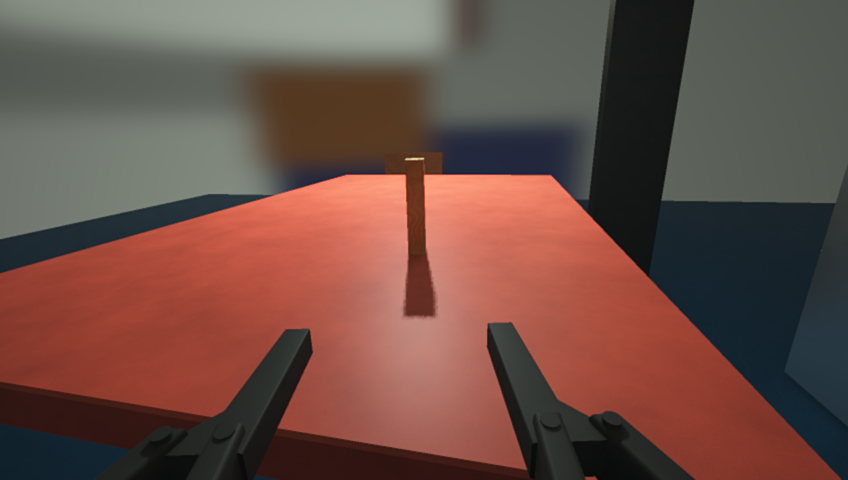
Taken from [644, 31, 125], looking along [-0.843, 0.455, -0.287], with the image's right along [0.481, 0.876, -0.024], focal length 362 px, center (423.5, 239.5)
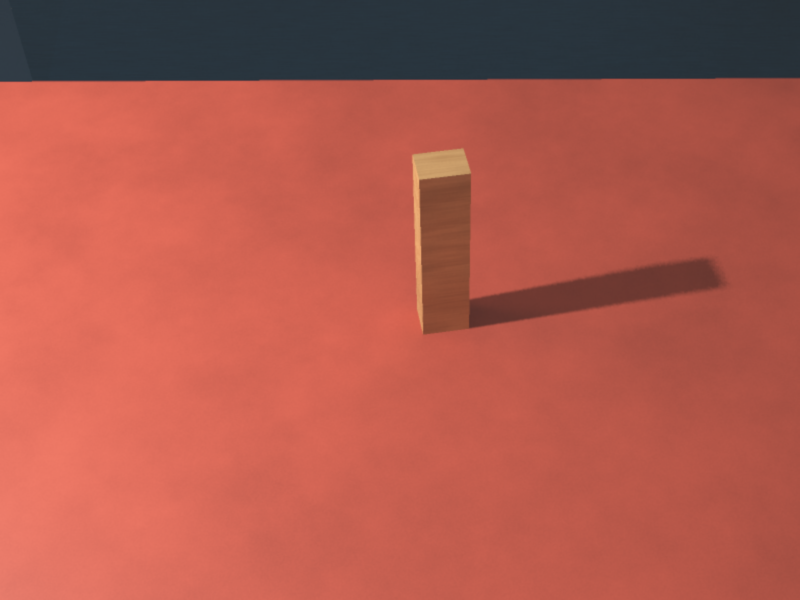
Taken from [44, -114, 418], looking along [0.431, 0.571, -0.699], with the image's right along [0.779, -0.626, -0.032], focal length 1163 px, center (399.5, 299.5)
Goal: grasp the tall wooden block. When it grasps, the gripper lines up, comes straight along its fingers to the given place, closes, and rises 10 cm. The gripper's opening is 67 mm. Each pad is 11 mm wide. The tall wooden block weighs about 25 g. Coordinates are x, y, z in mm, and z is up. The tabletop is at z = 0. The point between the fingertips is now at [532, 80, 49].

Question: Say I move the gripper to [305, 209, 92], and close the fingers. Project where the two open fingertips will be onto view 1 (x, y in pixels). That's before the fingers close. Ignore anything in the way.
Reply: [385, 165] and [449, 163]

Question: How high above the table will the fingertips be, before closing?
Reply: 92 mm

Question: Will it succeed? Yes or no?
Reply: Yes

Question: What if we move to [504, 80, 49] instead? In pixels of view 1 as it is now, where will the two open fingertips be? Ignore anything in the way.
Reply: [297, 311] and [447, 306]

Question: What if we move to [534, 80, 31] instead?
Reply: [317, 383] and [488, 378]

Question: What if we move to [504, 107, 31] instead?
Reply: [360, 330] and [495, 326]

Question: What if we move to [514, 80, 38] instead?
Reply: [305, 343] and [460, 338]
